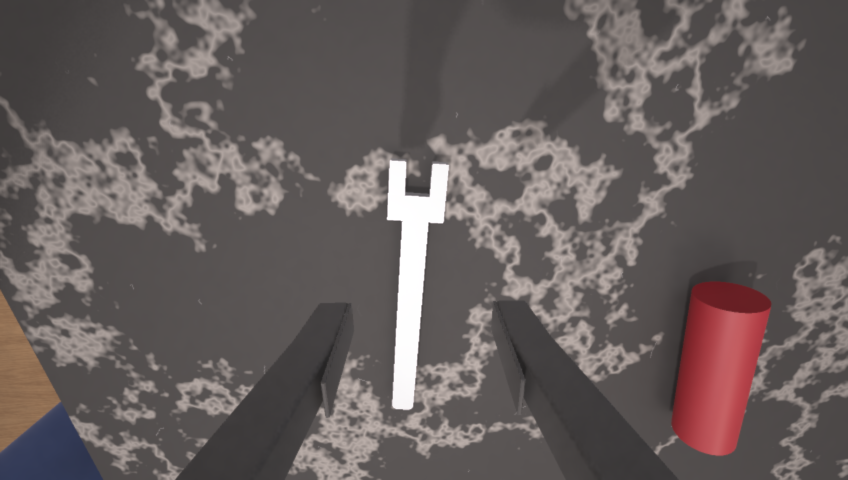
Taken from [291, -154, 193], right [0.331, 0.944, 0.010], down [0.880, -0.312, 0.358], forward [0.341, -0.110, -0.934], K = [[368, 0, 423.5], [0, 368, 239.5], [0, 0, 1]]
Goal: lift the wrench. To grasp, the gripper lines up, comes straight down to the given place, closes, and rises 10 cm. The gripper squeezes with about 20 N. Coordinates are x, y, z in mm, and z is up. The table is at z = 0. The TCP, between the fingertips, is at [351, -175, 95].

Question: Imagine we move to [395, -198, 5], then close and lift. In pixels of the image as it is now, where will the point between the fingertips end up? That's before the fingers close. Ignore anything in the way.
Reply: [409, 303]

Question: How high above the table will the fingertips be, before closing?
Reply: 5 mm

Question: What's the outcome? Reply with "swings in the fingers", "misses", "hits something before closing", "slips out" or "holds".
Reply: holds

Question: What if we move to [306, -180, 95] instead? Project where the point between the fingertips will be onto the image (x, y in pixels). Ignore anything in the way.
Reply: [348, 188]

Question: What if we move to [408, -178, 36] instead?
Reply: [453, 343]

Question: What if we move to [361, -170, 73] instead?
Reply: [443, 302]

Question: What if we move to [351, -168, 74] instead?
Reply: [440, 278]

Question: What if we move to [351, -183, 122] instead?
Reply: [391, 387]

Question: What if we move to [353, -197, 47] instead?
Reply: [375, 274]

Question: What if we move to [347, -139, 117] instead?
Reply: [558, 310]

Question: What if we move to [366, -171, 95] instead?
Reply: [449, 349]
